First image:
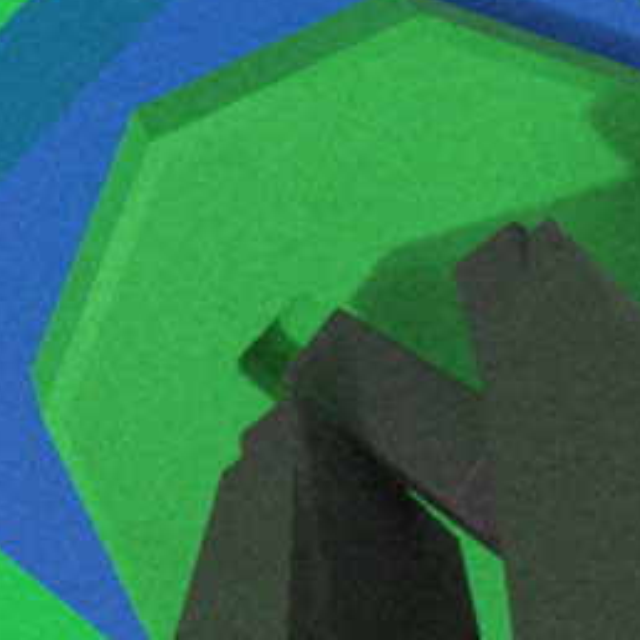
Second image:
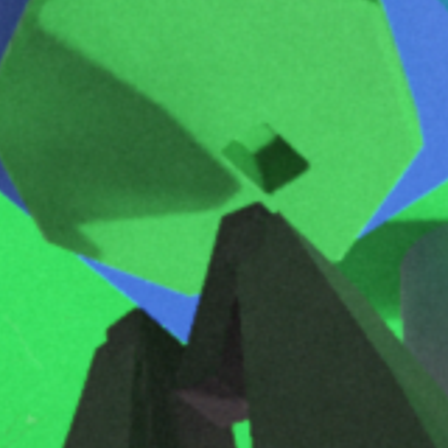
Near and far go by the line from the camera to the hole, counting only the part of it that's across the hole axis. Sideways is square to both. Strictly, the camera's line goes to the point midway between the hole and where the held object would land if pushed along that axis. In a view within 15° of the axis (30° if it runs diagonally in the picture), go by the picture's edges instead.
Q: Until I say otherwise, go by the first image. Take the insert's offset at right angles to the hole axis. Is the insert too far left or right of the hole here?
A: right
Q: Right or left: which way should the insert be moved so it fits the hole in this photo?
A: left
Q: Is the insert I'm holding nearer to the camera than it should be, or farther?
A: It's nearer than it should be.
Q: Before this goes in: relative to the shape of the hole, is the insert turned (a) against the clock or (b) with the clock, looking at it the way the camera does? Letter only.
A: b
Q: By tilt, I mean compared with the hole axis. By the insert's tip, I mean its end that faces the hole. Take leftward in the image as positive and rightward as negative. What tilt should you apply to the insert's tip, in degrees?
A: -12.5°
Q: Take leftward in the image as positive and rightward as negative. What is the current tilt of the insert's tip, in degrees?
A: 12.5°
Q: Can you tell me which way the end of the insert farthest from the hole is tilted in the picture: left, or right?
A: Right
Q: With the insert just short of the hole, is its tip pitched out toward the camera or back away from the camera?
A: Back away from the camera
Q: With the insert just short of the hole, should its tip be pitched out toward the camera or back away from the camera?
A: Out toward the camera
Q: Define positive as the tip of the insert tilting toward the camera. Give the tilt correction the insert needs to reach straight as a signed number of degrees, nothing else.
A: 4.7
